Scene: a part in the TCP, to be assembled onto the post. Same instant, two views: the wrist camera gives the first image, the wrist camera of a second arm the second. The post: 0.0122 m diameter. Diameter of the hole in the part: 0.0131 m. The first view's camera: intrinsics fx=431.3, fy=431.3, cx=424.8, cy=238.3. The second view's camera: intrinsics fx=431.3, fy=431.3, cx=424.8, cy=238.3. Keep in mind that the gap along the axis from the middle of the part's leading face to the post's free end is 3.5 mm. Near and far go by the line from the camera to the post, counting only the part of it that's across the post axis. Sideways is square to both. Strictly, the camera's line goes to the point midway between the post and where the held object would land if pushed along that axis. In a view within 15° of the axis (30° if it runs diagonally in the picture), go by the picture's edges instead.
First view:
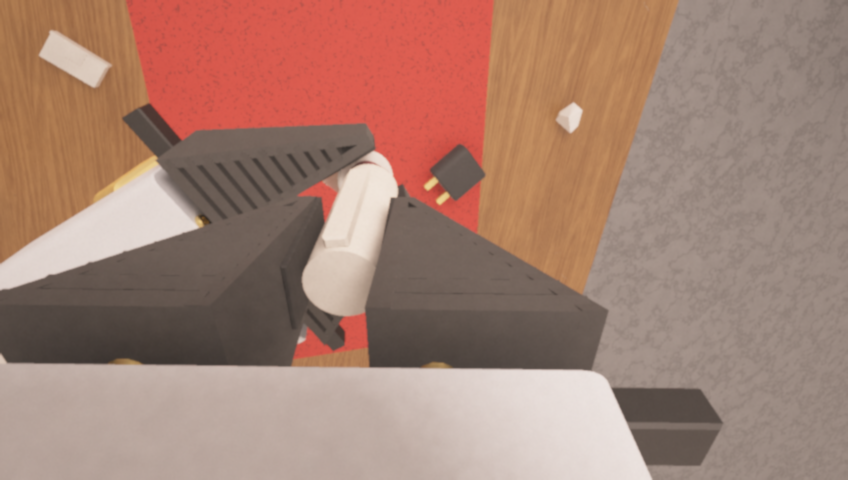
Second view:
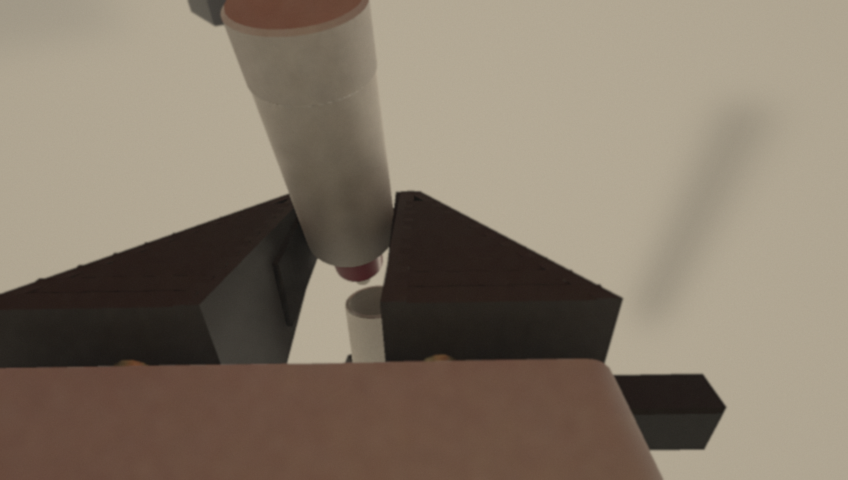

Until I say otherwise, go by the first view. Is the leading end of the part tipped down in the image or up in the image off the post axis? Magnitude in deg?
Up, 24°
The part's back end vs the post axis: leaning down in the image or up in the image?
Down
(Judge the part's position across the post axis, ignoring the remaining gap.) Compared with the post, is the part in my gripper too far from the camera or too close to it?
It's too close to the camera.
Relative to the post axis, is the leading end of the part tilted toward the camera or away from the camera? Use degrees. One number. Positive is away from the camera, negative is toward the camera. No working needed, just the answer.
14
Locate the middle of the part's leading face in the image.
(370, 189)
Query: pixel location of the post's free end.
(383, 188)
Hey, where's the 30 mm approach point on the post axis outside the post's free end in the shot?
(425, 210)
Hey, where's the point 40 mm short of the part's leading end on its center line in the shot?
(346, 271)
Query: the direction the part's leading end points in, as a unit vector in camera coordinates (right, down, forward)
[0.01, -0.50, 0.86]
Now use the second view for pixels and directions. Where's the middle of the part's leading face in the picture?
(376, 300)
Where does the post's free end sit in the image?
(363, 278)
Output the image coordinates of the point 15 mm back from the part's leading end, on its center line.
(381, 350)
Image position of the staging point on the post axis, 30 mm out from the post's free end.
(377, 336)
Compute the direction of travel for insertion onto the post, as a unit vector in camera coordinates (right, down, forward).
[-0.03, -0.64, -0.77]
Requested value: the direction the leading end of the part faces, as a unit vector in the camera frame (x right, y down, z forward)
[-0.05, -0.92, -0.39]
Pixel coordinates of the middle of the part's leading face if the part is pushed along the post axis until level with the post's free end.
(374, 292)
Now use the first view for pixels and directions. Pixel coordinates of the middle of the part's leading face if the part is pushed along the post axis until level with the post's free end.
(366, 187)
